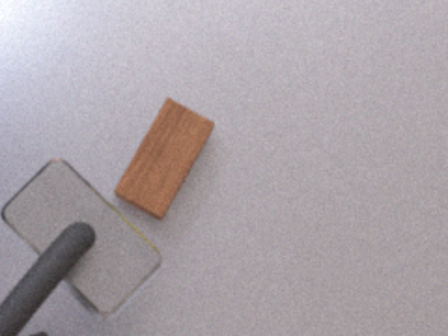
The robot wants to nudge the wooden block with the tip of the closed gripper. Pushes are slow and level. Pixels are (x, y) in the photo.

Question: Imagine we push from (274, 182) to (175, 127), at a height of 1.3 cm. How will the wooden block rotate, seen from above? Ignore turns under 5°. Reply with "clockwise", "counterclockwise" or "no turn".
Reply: counterclockwise
